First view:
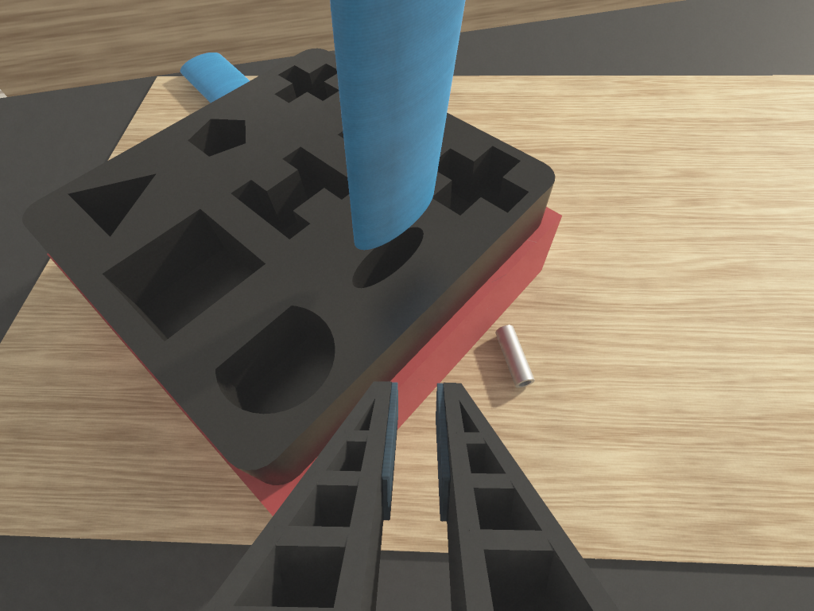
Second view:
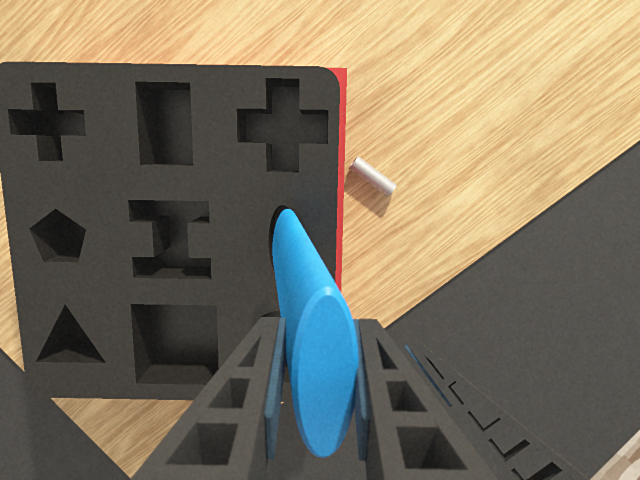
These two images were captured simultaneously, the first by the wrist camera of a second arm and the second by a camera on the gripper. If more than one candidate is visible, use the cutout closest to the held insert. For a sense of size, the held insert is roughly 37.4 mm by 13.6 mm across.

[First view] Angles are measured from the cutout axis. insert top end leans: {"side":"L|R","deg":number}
{"side":"R","deg":5}

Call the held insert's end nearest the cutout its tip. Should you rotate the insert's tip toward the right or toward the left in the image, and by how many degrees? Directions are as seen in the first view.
Toward the right, 5°

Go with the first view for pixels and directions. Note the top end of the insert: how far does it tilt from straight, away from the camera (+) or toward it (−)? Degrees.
-7°

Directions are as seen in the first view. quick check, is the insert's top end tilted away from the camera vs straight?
no

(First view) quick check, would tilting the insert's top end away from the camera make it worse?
no

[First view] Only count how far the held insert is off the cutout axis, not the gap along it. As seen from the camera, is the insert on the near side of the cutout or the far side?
near

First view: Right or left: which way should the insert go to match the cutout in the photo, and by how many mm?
Left, 3.9 mm

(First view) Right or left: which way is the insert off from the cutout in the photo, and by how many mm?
Right, 3.9 mm
